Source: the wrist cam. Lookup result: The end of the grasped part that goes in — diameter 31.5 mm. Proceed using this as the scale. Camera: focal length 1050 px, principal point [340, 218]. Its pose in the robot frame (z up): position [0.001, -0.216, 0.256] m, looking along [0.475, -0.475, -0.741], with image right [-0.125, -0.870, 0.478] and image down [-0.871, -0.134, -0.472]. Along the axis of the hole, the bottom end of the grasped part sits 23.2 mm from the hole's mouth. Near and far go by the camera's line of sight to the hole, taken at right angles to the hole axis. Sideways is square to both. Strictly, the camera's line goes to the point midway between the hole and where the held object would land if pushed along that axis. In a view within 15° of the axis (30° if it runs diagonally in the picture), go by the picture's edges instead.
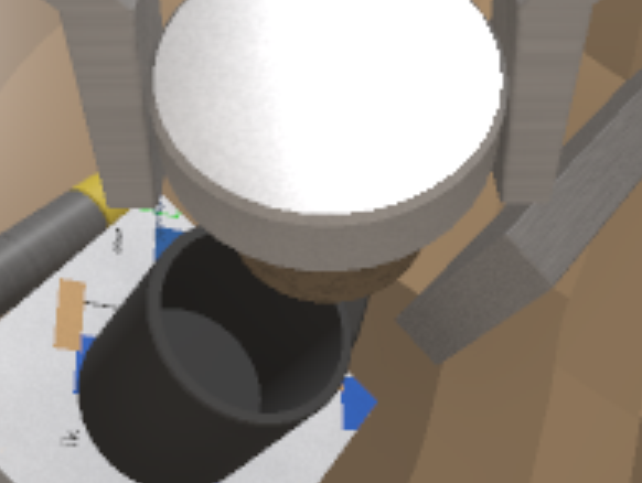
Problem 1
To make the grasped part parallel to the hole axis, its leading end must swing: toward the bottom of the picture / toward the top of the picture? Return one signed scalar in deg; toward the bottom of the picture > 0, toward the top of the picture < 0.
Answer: -22
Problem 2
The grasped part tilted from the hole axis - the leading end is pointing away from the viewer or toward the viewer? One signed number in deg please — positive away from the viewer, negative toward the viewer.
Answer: +18
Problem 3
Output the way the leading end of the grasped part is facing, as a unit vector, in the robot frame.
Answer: [-0.06, -0.47, -0.88]
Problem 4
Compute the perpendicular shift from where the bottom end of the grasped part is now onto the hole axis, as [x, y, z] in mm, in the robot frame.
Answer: [-6.8, 2.1, 0.0]
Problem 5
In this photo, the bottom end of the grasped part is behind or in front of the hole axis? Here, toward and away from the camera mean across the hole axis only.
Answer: behind
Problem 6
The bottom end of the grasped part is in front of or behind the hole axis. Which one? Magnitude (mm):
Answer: behind, 6.3 mm
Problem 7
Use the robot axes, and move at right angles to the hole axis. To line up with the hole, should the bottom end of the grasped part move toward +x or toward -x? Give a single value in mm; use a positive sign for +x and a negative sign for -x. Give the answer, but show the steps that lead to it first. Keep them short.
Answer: Move toward the bottom of the picture ≈ 3.3 mm, along [-0.71, -0.71, 0.00]
Move away from the viewer ≈ -6.3 mm, along [0.71, -0.71, 0.00]
x: 3.3 × -0.71 + -6.3 × 0.71 = -6.8 mm
Final answer: -6.8
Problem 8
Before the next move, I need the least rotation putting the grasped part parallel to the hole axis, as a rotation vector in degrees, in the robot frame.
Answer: [28, -3, 0]
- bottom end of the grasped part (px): [329, 214]
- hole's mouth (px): [255, 317]
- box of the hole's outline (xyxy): [160, 229, 342, 412]
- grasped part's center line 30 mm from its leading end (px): [327, 86]
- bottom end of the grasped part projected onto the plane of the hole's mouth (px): [263, 280]
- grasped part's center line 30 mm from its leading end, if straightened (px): [439, 102]
